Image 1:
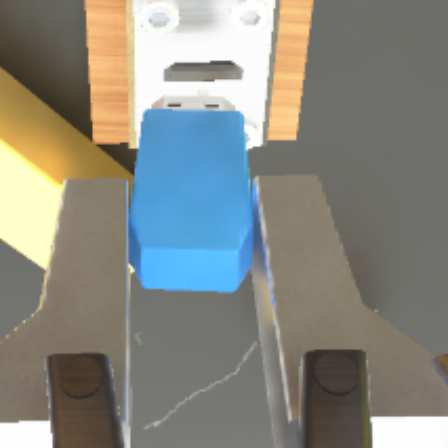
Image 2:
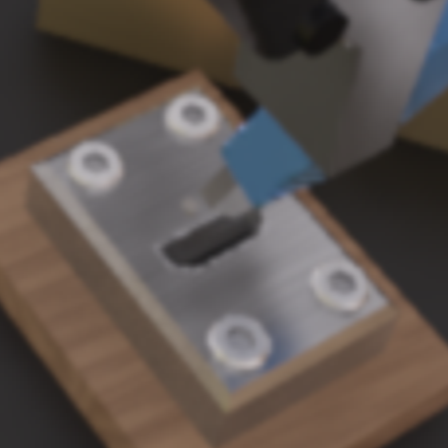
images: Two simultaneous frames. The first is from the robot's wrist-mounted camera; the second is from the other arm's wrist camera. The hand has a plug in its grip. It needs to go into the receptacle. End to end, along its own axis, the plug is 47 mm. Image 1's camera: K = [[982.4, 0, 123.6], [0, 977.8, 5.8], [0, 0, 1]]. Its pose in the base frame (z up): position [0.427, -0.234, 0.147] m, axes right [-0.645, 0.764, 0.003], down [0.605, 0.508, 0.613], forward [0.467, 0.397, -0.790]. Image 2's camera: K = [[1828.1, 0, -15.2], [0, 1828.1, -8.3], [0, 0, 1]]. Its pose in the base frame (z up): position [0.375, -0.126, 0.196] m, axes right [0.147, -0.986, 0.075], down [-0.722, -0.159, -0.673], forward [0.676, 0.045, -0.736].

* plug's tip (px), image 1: (193, 106)
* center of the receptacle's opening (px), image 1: (203, 71)
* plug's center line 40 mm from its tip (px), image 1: (190, 239)
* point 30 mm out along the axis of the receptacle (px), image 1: (216, 200)
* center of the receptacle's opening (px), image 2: (215, 237)
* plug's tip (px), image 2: (254, 185)
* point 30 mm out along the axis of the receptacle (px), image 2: (262, 78)
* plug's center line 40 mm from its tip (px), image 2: (427, 32)
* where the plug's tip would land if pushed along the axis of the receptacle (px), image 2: (238, 237)
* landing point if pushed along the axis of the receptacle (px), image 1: (189, 65)
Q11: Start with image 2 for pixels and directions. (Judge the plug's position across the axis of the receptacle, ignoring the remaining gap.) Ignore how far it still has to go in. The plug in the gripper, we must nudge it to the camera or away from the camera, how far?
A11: To the camera, 1.1 mm.
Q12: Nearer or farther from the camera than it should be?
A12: farther
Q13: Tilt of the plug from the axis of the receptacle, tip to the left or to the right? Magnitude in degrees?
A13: left, 17°
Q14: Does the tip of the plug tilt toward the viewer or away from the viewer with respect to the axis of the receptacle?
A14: away
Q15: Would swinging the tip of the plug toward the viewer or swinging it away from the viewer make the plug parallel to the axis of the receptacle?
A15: toward
